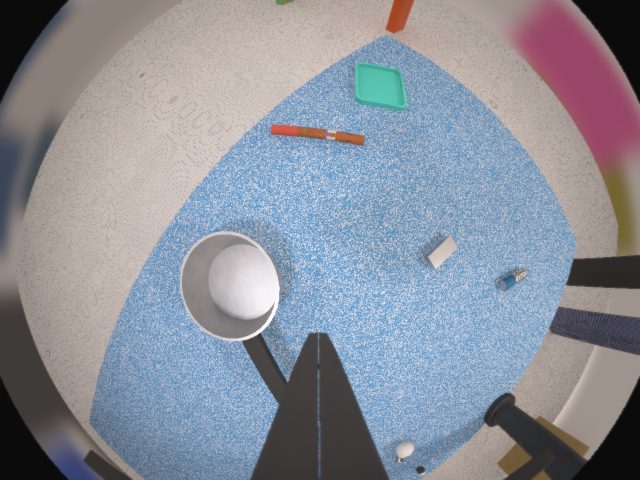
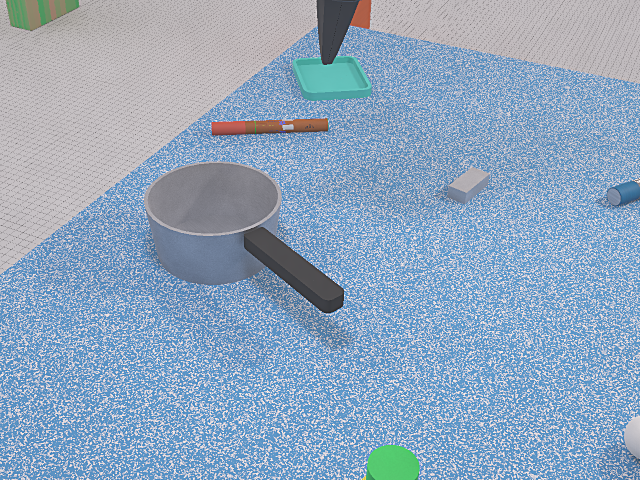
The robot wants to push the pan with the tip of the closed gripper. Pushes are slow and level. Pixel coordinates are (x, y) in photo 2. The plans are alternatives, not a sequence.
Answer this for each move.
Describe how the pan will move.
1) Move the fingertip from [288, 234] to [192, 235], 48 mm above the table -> It slides, and turns clockwise by about 45° (seen from above).
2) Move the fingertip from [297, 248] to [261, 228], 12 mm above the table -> It slides, and turns counterclockwise by about 20° (seen from above).
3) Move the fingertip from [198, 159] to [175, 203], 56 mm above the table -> It slides, and turns counterclockwise by about 35° (seen from above).
